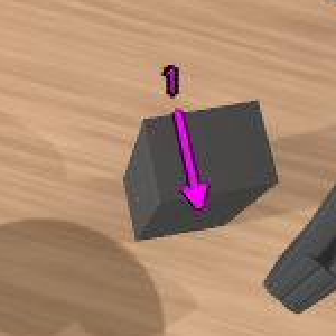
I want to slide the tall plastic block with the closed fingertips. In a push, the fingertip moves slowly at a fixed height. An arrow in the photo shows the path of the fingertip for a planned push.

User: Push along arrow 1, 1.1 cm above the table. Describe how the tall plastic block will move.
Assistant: It slides, and turns clockwise by about 55° (seen from above).
